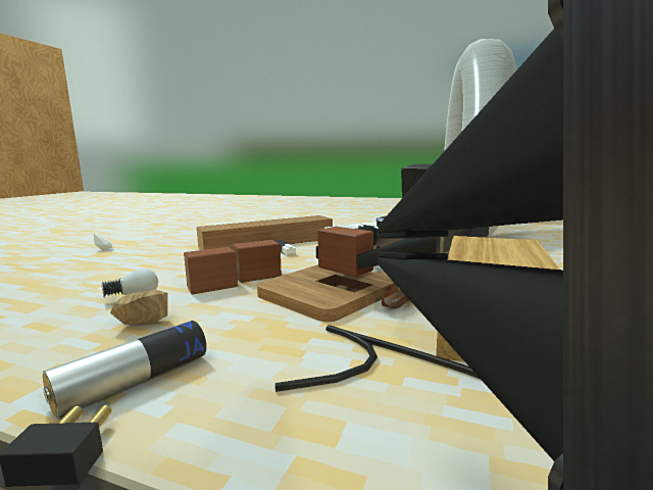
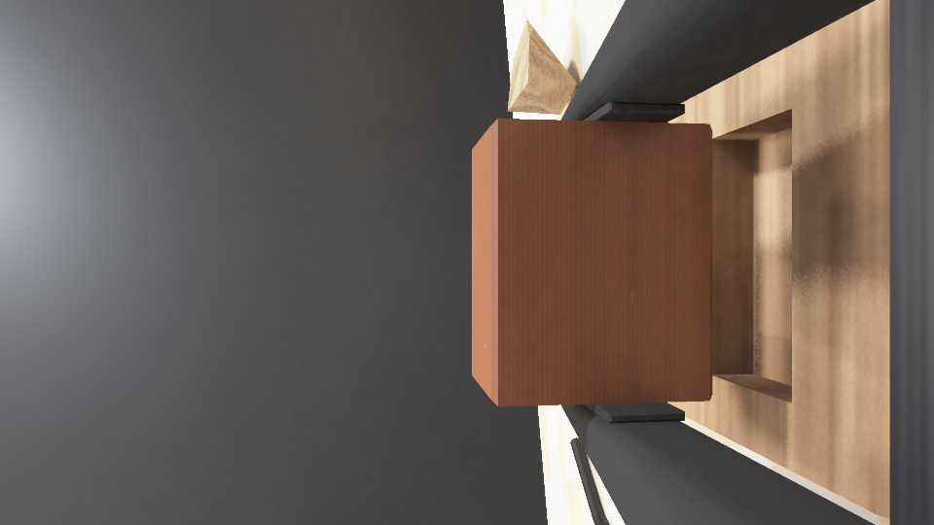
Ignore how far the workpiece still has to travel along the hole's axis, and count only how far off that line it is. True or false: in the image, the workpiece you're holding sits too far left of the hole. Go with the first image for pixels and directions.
False
